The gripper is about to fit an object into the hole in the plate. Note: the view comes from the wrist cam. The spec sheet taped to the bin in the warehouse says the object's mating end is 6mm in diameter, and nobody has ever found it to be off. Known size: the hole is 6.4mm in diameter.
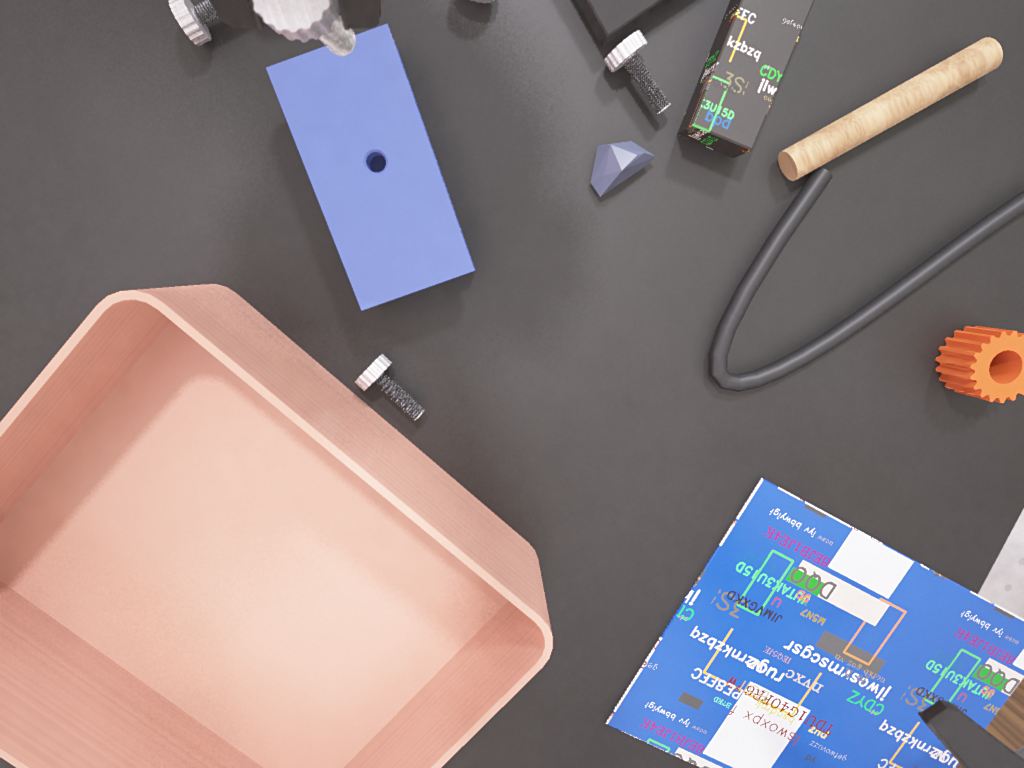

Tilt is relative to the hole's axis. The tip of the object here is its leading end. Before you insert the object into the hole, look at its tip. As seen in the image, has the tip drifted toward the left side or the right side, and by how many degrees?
The right side, 6 degrees
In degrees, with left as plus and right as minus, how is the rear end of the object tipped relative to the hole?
+6°
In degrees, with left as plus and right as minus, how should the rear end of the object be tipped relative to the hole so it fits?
-6°
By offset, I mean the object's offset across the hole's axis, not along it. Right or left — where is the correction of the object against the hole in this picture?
Left
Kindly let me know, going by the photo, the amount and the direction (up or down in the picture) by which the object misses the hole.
Up, 12 mm
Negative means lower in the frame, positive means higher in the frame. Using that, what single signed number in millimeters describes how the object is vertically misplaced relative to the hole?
+12 mm
